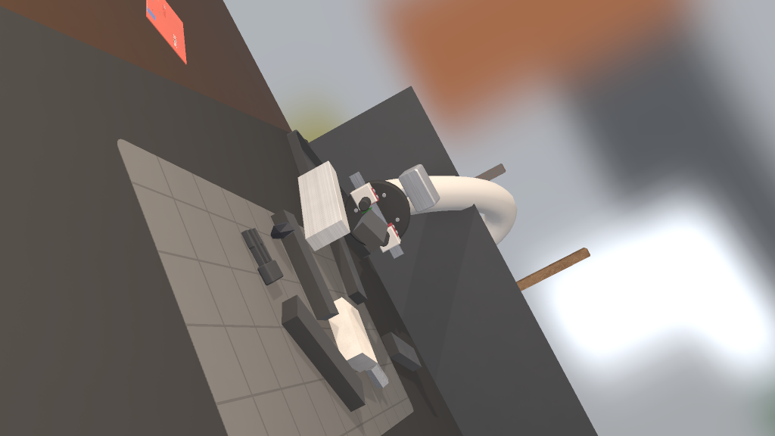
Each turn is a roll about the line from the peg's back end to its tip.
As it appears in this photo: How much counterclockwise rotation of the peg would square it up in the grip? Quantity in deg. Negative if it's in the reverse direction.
-17
